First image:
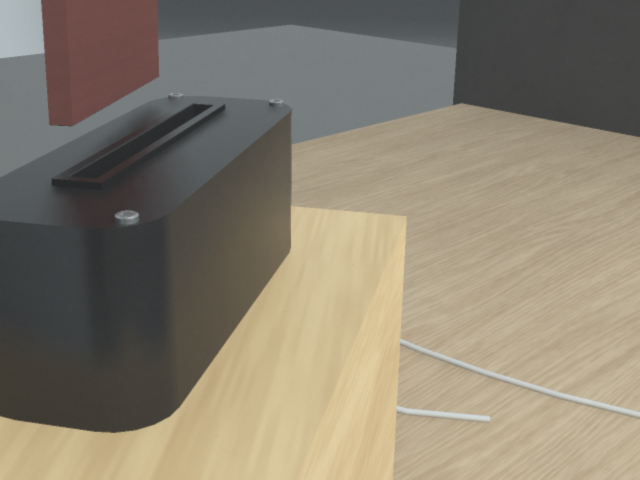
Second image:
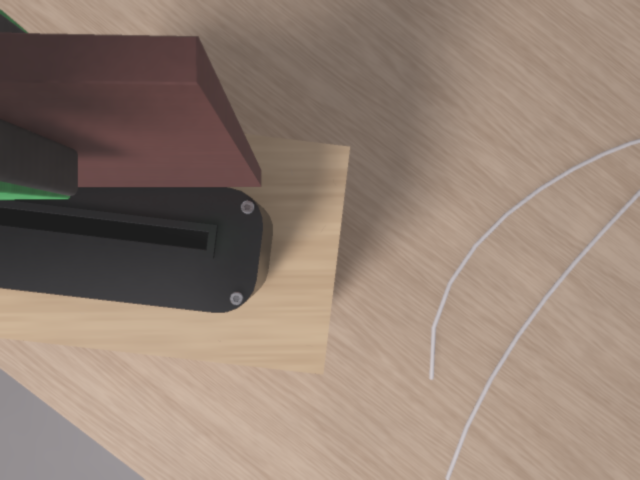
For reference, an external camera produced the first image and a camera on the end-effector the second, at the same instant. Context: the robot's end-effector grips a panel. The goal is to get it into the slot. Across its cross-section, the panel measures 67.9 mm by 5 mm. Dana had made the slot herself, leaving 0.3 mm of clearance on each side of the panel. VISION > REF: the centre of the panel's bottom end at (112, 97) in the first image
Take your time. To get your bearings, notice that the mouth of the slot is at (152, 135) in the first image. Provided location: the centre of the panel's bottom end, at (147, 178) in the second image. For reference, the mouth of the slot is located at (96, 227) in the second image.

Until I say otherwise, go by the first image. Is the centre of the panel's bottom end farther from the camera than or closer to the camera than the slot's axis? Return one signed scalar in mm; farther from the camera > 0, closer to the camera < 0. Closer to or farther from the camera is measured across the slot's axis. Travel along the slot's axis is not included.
21
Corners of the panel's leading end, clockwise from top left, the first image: (49, 125), (141, 76), (159, 76), (72, 126)
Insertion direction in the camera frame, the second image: [-0.02, 0.01, 1.00]
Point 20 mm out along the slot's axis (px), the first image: (147, 45)
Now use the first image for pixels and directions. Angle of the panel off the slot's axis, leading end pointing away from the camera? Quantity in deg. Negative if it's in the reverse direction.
-1.4
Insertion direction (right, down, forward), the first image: [-0.02, 0.94, 0.35]
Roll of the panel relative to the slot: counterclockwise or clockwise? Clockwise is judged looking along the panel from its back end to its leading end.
Counterclockwise
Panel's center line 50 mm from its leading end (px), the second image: (47, 136)
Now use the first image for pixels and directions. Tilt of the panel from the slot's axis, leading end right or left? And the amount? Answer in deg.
Left, 1.2 degrees
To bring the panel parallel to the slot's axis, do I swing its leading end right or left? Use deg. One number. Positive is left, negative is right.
-1.2
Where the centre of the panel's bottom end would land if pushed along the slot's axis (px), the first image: (113, 115)
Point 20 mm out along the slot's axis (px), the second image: (57, 224)
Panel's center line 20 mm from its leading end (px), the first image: (108, 13)
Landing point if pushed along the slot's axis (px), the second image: (153, 180)
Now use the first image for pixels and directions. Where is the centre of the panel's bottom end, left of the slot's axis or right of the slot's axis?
Left
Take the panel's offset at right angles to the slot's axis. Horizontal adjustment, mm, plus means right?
9 mm
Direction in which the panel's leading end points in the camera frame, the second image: [-0.05, 0.00, 1.00]
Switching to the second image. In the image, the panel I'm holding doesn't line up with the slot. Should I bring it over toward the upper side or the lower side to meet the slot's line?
lower
